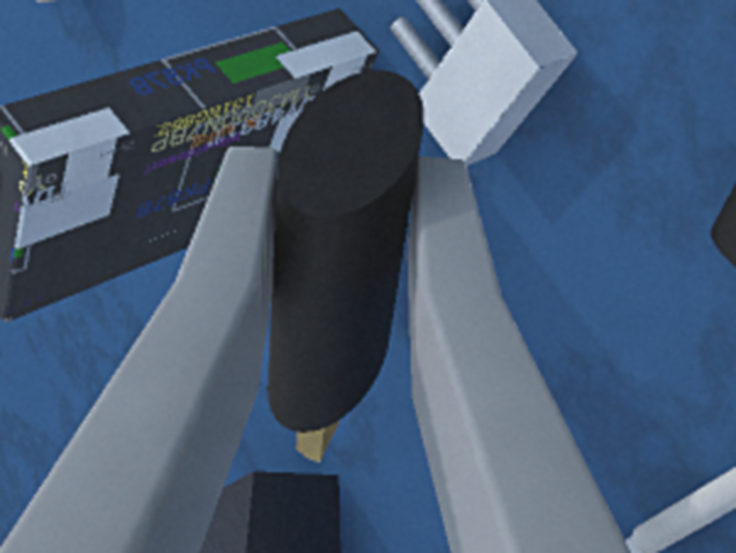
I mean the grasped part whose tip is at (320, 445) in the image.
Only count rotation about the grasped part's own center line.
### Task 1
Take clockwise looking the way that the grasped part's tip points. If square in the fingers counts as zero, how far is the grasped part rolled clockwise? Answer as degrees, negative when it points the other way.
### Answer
20

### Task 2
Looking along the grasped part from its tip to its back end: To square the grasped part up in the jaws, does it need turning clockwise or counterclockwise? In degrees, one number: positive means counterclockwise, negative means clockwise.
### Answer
-20
